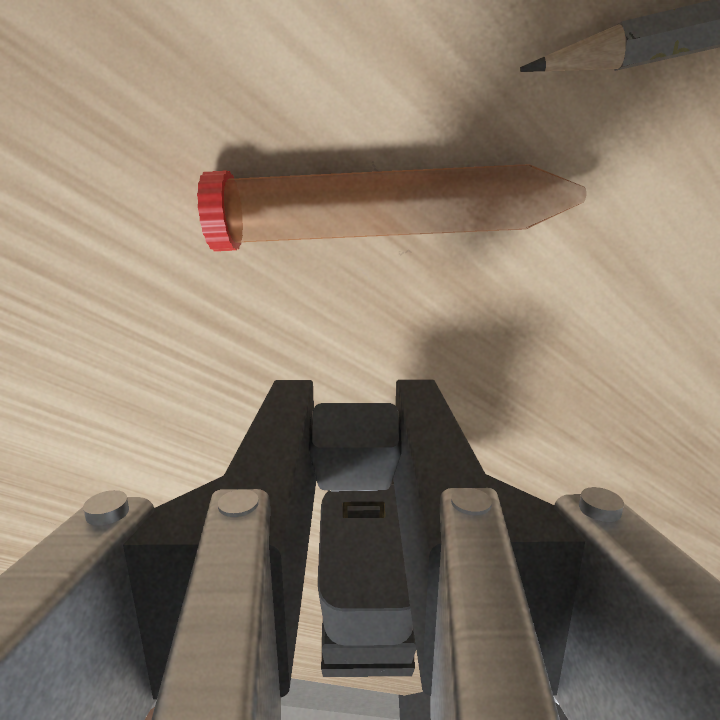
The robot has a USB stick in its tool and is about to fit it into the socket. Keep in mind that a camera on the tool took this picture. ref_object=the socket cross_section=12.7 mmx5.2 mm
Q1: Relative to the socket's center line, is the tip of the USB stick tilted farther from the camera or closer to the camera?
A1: Farther

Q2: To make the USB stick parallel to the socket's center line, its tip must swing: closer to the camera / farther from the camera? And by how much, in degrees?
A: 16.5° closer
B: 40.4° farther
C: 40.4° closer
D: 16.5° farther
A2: A

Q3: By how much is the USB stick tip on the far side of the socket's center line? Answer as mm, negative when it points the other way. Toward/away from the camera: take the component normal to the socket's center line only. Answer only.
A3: -6

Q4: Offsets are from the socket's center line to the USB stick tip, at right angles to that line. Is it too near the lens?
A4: Yes

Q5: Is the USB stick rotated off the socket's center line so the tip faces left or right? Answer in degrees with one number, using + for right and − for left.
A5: -0.8
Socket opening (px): [363, 509]
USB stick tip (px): [354, 482]
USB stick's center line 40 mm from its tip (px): [355, 434]
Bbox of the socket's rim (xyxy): [342, 501, 385, 518]
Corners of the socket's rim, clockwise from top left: [342, 501], [384, 501], [385, 517], [342, 518]
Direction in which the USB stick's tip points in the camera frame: [-0.02, 0.43, 0.90]
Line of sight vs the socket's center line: 25.6°

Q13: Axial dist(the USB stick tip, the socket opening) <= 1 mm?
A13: No
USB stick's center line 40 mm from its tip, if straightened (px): [353, 379]
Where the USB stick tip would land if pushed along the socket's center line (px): [354, 528]
